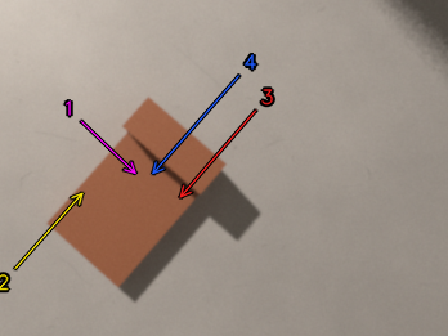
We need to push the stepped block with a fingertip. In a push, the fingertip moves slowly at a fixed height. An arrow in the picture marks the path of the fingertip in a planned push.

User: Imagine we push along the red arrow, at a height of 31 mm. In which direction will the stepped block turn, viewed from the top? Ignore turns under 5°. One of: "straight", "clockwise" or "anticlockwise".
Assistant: clockwise
